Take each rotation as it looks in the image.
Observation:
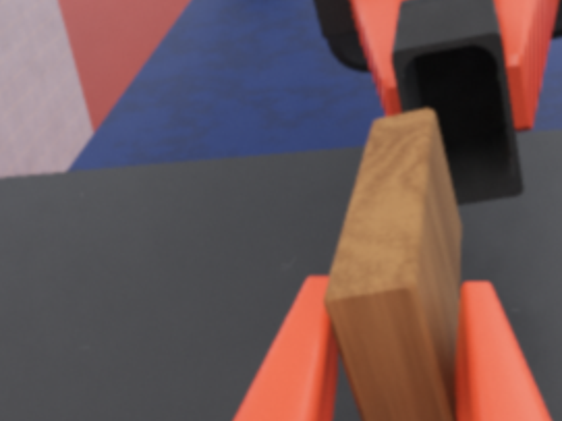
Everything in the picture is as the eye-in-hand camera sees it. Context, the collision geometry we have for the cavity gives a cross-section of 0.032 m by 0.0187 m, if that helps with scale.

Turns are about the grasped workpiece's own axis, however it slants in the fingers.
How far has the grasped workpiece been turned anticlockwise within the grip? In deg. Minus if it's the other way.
15
